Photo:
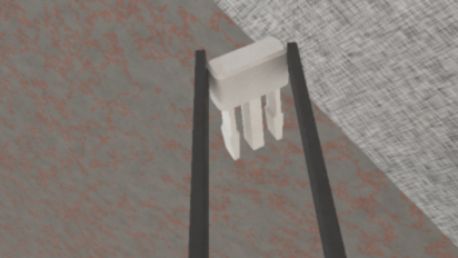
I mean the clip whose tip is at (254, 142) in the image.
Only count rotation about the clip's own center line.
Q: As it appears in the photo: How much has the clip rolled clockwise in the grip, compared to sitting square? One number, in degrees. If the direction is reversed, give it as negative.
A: -25
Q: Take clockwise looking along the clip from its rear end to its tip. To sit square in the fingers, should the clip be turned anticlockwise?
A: No
